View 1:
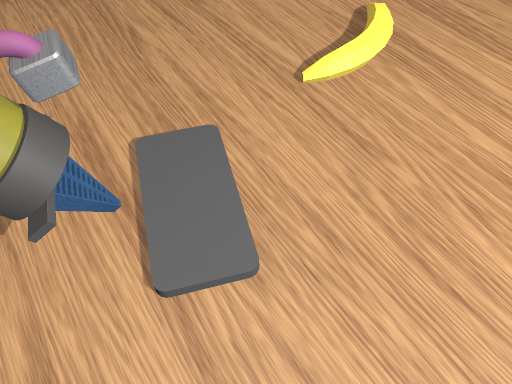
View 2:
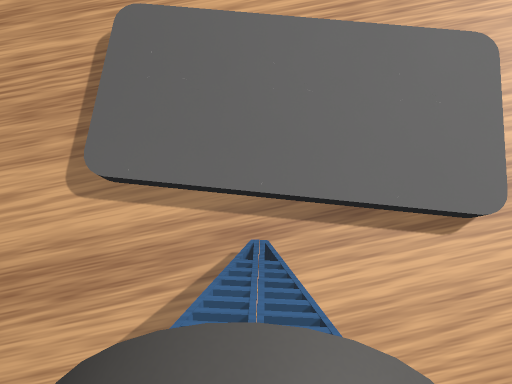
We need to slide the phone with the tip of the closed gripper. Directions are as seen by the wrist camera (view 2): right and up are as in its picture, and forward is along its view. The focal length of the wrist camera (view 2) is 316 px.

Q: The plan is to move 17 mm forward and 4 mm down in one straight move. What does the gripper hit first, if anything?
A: The table

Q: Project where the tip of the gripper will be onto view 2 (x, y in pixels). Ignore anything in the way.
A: [259, 250]
